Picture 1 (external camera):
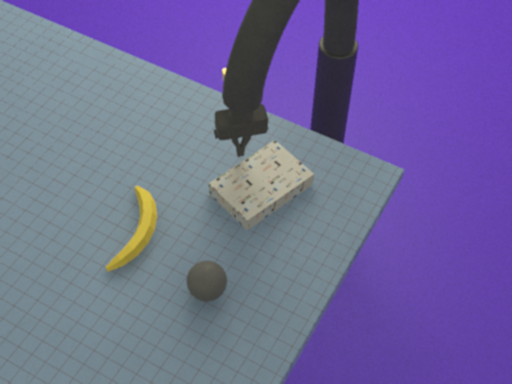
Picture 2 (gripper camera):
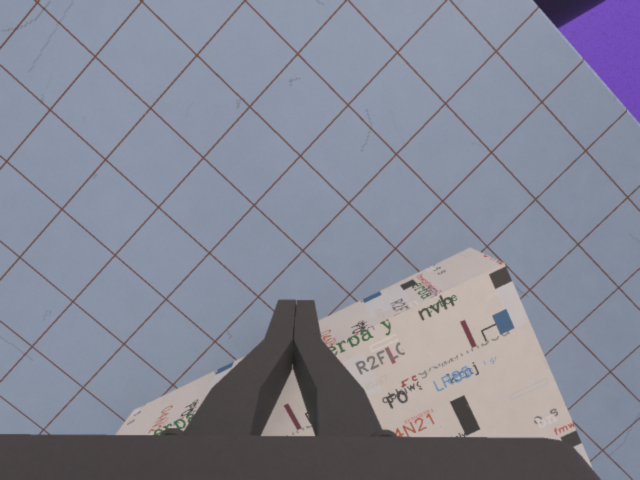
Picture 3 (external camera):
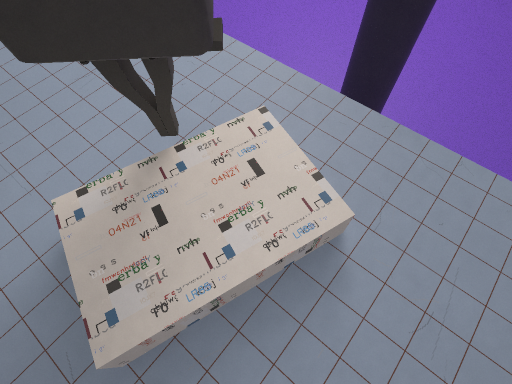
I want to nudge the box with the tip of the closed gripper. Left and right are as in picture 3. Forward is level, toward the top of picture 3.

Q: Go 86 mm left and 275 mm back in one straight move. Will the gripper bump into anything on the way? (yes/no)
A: yes
